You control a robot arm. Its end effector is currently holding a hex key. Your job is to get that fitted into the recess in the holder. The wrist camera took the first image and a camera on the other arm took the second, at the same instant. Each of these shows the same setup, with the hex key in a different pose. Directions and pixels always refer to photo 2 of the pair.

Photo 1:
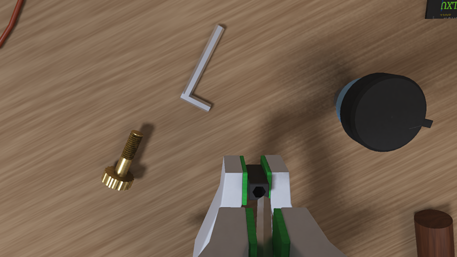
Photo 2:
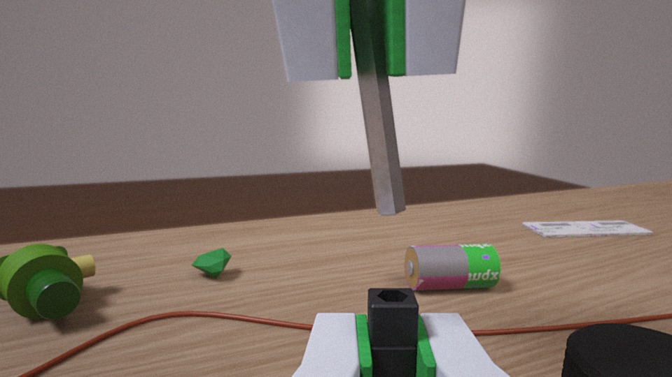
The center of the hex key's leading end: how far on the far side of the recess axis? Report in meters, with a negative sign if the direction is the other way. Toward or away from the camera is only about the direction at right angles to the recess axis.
0.0030
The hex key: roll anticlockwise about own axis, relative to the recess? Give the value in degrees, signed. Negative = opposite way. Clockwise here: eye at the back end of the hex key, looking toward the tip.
-22
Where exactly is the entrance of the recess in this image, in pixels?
(392, 295)
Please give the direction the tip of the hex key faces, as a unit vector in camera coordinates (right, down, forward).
[0.16, 0.97, 0.20]

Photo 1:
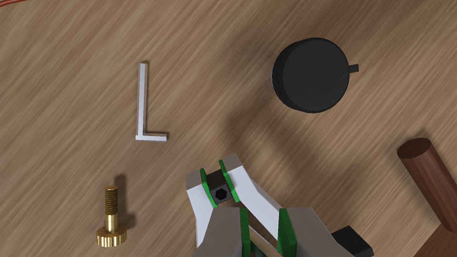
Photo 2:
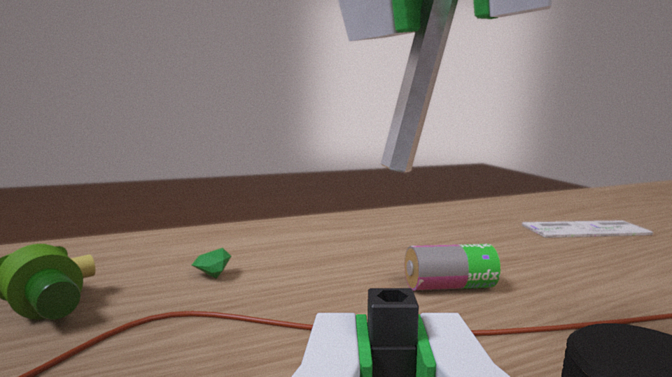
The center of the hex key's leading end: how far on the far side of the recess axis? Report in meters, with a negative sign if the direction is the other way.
0.0011
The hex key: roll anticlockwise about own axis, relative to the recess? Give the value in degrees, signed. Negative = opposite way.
-1
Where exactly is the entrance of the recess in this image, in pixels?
(392, 295)
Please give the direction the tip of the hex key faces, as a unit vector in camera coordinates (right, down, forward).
[-0.23, 0.95, 0.20]

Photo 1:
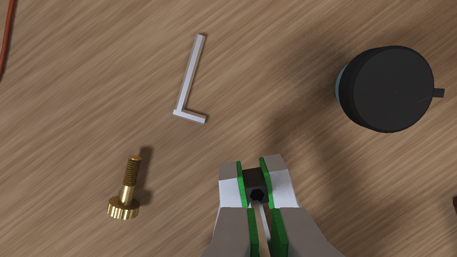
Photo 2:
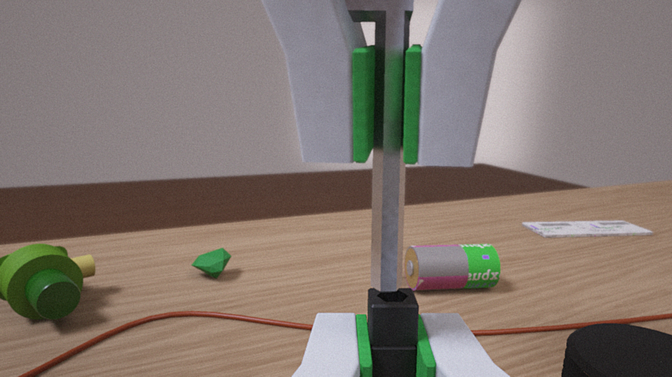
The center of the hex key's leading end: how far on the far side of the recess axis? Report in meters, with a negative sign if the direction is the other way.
-0.0032
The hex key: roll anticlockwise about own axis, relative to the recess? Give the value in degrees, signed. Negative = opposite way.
3
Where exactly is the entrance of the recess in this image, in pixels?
(392, 295)
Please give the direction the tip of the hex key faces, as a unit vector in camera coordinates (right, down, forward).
[0.00, 0.98, 0.21]

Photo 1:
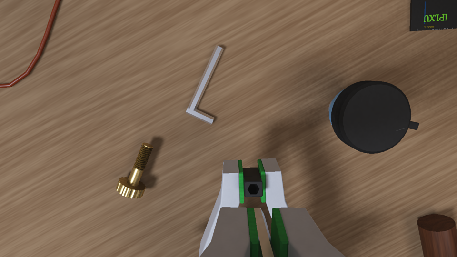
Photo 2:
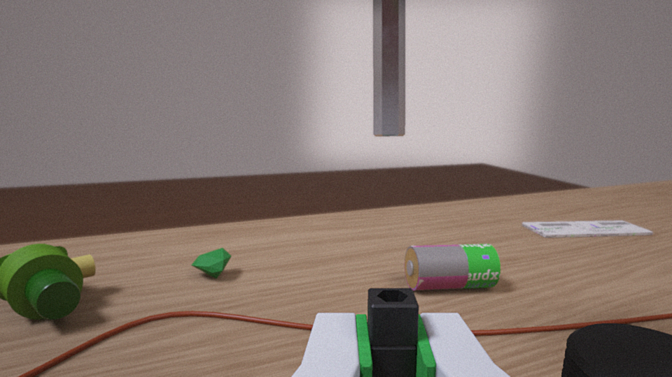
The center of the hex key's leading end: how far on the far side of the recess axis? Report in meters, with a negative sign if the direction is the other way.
0.0010
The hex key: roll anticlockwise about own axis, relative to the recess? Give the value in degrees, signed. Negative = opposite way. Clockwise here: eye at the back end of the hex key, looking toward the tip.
-2
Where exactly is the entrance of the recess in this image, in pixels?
(392, 295)
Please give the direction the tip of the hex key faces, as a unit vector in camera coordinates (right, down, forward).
[0.01, 1.00, 0.09]

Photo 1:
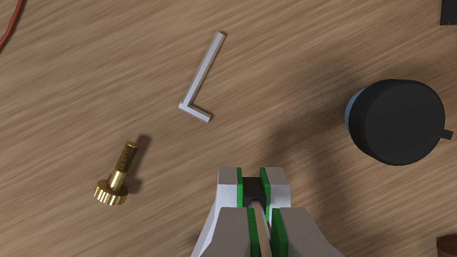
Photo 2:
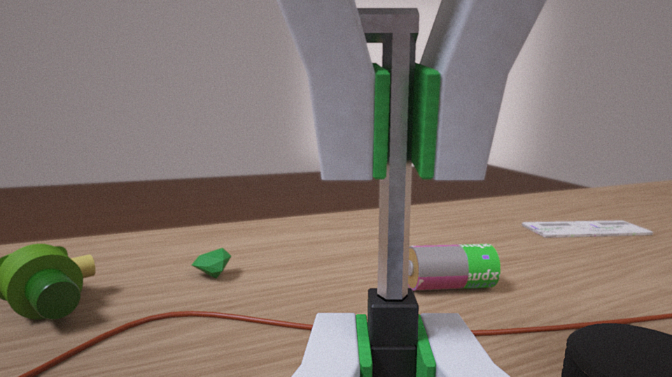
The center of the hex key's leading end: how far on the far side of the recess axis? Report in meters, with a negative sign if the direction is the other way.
0.0000
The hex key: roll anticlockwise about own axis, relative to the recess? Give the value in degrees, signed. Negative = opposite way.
0
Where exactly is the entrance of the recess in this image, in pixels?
(392, 295)
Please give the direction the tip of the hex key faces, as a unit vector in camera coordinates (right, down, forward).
[0.00, 0.98, 0.21]

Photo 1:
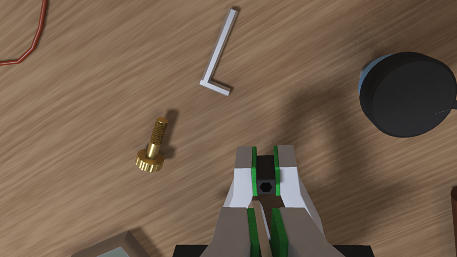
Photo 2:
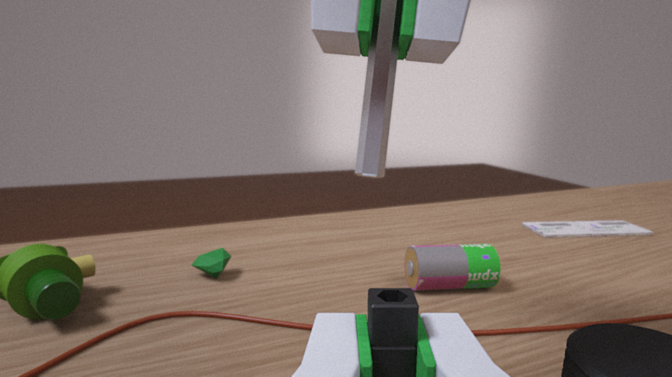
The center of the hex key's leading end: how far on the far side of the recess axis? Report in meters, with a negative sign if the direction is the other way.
0.0055
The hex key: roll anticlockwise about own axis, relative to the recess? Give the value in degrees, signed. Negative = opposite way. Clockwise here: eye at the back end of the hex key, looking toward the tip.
-5
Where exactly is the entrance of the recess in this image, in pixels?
(392, 295)
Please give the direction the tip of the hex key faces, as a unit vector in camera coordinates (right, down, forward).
[-0.11, 0.99, -0.02]
